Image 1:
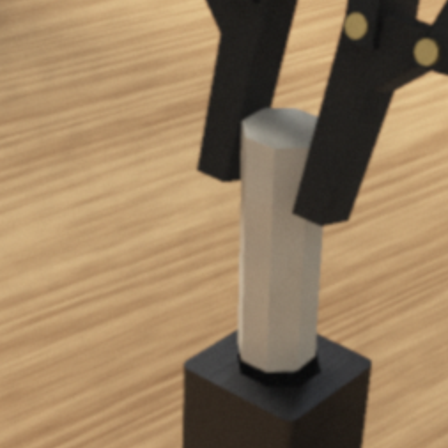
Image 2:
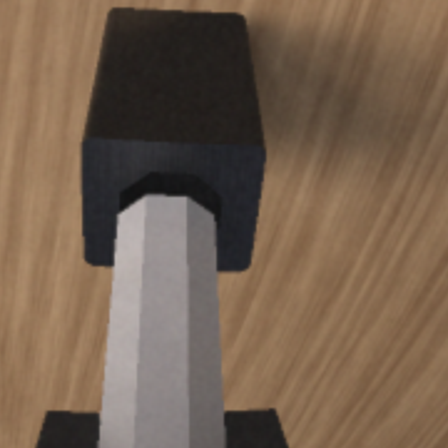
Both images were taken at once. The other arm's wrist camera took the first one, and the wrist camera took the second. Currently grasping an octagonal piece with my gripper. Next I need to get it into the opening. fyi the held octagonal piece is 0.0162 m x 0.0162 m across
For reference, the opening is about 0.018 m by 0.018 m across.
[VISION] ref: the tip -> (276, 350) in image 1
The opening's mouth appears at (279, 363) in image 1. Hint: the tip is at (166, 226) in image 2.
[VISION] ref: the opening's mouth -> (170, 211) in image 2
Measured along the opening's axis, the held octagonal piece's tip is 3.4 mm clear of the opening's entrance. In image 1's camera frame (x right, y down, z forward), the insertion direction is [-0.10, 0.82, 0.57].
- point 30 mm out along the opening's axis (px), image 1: (287, 245)
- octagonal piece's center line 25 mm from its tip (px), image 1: (280, 254)
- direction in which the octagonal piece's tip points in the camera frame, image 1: [-0.07, 0.79, 0.61]
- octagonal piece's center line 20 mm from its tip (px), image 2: (164, 316)
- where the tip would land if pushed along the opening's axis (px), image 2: (166, 213)
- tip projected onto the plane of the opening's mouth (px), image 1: (275, 363)
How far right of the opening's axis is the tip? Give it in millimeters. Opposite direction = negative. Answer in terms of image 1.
-0.8
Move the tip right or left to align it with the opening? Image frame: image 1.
right
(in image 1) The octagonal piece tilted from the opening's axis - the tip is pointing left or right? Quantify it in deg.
1° right
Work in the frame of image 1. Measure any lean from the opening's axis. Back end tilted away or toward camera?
toward
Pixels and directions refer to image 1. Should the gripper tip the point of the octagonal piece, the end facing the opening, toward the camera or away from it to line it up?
Toward the camera
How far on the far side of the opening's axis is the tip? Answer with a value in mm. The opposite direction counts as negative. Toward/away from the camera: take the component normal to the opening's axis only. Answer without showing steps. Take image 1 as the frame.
-0.1
